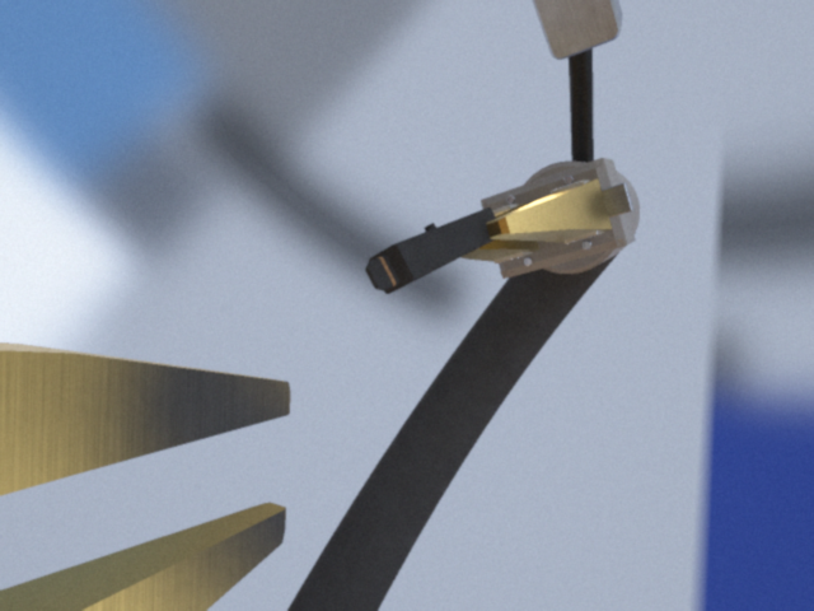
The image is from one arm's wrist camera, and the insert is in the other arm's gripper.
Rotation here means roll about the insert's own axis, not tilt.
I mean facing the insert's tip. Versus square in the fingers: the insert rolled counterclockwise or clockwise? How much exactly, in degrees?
10° counterclockwise

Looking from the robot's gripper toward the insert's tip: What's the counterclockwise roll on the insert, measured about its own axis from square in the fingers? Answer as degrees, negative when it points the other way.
-10
